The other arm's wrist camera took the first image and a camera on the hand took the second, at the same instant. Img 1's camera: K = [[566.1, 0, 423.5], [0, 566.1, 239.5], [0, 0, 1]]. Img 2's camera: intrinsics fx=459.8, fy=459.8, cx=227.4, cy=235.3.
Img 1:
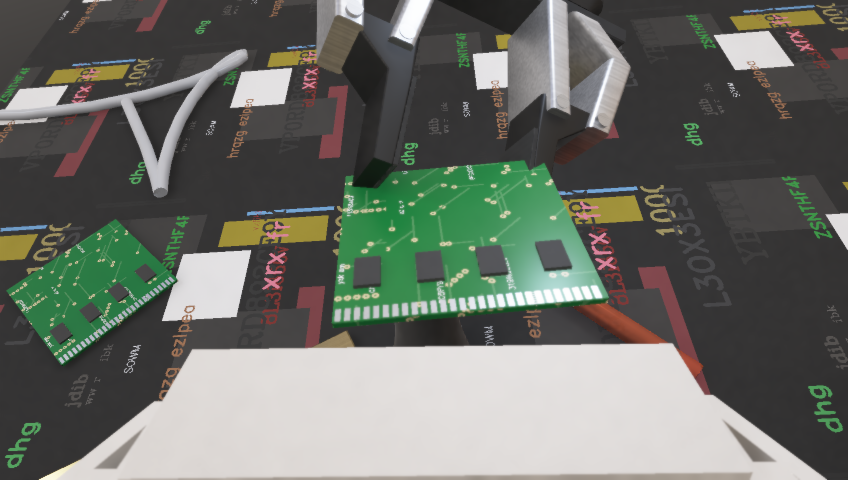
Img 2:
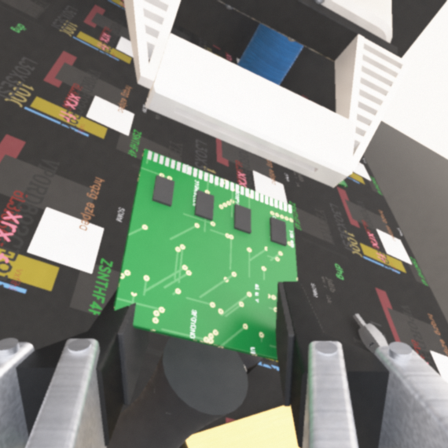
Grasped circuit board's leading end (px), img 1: [470, 313]
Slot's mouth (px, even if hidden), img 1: [439, 367]
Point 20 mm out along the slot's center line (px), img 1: [437, 303]
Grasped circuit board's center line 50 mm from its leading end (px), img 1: [447, 187]
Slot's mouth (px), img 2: [249, 141]
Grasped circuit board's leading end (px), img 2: [222, 179]
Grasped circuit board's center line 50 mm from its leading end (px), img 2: [216, 311]
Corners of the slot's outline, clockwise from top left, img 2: [176, 107], [318, 169], [314, 172], [173, 112]
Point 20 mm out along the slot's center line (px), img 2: [241, 186]
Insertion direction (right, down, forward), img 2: [0.15, -0.87, 0.47]
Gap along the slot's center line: 1.90 cm
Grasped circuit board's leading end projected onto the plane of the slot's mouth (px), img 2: [230, 137]
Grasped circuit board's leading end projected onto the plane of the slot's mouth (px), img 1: [478, 375]
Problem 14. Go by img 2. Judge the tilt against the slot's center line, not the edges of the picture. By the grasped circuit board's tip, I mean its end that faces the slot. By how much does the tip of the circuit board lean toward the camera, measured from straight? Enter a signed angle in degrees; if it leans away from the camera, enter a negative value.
-8°
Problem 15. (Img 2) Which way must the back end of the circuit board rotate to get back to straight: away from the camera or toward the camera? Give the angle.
Away from the camera, 8°
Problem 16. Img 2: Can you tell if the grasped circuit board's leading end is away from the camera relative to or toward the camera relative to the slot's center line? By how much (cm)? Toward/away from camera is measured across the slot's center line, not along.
Toward, 0.04 cm
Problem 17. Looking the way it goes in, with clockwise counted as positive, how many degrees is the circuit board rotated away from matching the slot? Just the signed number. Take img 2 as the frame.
+3
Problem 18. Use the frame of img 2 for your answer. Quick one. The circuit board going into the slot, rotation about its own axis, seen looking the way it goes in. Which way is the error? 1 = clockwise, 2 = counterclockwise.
1
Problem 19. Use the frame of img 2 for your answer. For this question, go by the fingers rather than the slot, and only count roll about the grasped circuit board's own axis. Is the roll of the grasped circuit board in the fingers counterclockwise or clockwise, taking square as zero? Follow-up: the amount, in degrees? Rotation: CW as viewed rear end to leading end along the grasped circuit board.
Clockwise, 29 degrees
